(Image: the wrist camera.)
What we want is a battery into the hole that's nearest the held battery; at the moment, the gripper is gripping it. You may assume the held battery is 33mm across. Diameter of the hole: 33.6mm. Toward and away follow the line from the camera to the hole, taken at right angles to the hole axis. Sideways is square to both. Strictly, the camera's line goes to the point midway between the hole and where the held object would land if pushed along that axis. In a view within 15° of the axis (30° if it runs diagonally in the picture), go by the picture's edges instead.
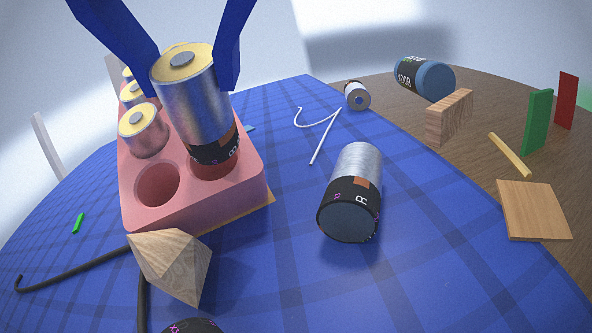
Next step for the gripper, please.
Move the battery 4 mm left and 1 mm closer to the camera. Then push it straight in.
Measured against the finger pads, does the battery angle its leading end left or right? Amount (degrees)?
0°
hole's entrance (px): (212, 156)
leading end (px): (213, 143)
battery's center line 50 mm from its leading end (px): (189, 79)
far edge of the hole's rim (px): (205, 139)
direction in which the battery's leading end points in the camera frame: [-0.03, 0.51, 0.86]
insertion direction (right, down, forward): [-0.03, 0.54, 0.84]
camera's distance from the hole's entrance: 15.4 cm
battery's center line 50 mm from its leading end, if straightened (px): (190, 76)
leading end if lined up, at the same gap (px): (208, 147)
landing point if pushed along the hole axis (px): (217, 152)
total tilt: 2°
